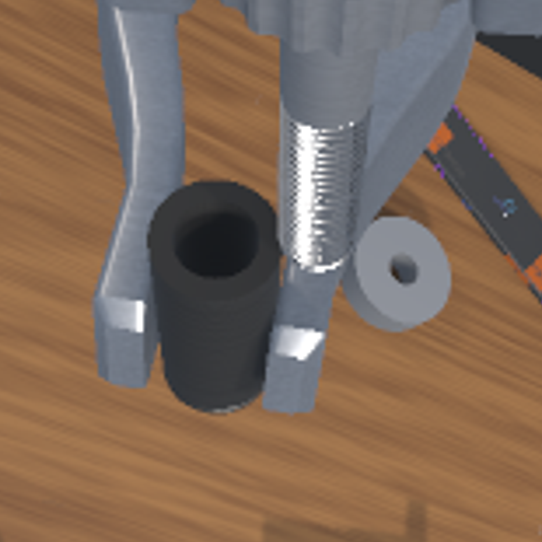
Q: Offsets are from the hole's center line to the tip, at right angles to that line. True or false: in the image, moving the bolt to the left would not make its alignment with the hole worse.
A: True
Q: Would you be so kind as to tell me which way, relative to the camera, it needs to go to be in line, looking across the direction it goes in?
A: Toward the camera
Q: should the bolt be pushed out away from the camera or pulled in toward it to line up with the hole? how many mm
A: pulled in toward the camera, 1 mm
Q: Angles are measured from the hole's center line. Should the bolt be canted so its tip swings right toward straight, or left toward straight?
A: Left
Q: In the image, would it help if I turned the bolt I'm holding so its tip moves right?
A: No
